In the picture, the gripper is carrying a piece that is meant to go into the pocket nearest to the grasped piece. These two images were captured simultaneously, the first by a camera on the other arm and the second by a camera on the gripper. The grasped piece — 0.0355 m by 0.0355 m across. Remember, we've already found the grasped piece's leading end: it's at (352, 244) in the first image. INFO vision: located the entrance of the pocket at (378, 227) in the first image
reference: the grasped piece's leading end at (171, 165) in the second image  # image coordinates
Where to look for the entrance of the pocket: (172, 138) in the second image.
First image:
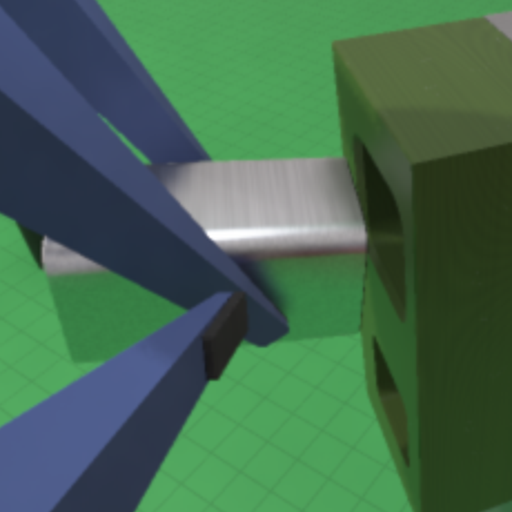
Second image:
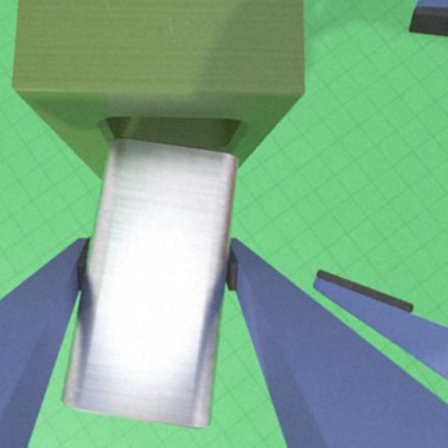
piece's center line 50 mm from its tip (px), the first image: (141, 259)
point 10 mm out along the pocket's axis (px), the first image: (340, 236)
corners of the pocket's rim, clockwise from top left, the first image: (353, 131), (400, 212), (404, 325), (362, 239)
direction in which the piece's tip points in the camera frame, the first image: [0.96, -0.06, 0.27]
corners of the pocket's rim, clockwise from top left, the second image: (100, 118), (246, 121), (226, 154), (118, 151)
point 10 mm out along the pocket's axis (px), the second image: (171, 172)
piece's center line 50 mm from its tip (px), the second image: (145, 339)
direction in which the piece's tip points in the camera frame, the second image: [0.15, -0.96, 0.25]
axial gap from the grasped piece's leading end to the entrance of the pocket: 7.2 mm
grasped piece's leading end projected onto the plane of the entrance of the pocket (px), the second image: (172, 141)
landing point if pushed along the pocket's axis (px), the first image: (379, 237)

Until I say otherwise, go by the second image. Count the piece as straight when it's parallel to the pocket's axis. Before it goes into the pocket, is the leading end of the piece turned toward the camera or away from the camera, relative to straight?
away

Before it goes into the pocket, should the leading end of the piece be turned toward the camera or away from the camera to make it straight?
toward

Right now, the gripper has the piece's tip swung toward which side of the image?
Right

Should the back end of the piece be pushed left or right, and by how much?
Right, 7°

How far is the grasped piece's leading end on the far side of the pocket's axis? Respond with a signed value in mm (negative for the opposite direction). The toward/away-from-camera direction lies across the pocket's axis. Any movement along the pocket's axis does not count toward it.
3.5

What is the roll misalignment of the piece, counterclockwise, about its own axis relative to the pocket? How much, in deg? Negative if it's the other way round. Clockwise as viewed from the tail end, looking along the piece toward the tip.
-2
